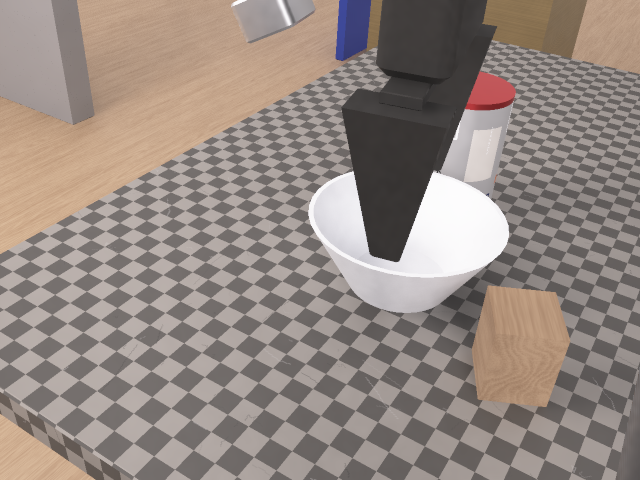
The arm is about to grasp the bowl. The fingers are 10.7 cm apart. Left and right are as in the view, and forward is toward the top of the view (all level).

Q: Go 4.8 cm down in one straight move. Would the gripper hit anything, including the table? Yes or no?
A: No
